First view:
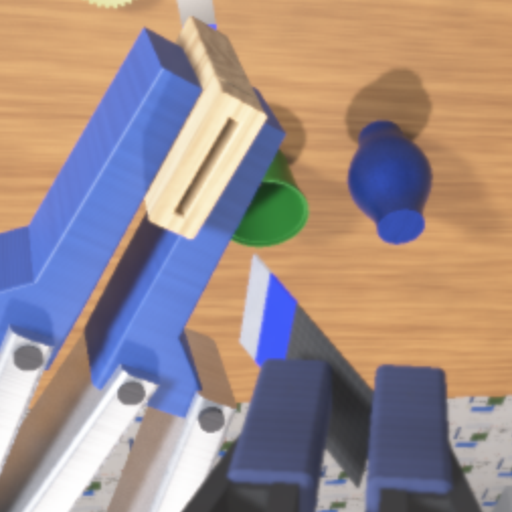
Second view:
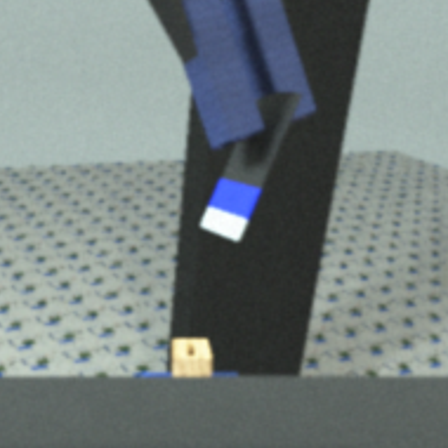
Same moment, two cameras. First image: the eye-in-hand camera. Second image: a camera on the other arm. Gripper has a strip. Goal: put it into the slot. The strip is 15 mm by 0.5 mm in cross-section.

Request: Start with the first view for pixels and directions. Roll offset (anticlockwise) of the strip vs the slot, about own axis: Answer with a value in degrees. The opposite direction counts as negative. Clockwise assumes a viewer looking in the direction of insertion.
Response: +27
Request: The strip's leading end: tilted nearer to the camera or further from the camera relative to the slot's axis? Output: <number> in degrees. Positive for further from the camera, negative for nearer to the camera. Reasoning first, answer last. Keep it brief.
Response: Leading end at (247, 299)
20 mm back along its center line: (331, 400)
If it were straight, that would be at (277, 389)
The difference has a component of 35.5 px further from the camera
At about 6.52 px/mm, that's 35.5 / 6.52 = 5.4 mm
Its back end leans asin(5.4 / 20) = 16° that way, so its leading end points nearer to the camera
Answer: -16
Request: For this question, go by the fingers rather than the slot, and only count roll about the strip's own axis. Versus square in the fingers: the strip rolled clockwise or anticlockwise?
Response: Clockwise
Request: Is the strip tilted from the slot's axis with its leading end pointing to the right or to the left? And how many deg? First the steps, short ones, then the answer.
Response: Leading end at (247, 299)
20 mm back along its center line: (331, 400)
If it were straight, that would be at (277, 389)
The difference has a component of 48.1 px to the right
At about 8.42 px/mm, that's 48.1 / 8.42 = 5.7 mm
Its back end leans asin(5.7 / 20) = 17° that way, so its leading end points to the left
Answer: Left, 17°
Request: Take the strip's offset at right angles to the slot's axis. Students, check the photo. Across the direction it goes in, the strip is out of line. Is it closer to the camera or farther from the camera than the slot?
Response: Farther
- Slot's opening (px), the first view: (206, 168)
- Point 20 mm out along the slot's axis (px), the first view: (229, 236)
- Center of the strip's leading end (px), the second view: (219, 232)
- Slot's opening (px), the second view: (191, 348)
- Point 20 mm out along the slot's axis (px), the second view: (191, 250)
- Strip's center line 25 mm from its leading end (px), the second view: (272, 109)
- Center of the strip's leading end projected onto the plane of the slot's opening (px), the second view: (217, 352)
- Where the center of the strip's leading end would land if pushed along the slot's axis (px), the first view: (219, 215)
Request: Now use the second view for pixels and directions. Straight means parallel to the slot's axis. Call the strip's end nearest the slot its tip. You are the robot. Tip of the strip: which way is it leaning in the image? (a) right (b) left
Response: b
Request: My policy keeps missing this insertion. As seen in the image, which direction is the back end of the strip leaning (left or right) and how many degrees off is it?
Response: Right, 23 degrees
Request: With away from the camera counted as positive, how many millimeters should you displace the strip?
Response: 5.4 mm
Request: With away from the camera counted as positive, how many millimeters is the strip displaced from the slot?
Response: -5.4 mm
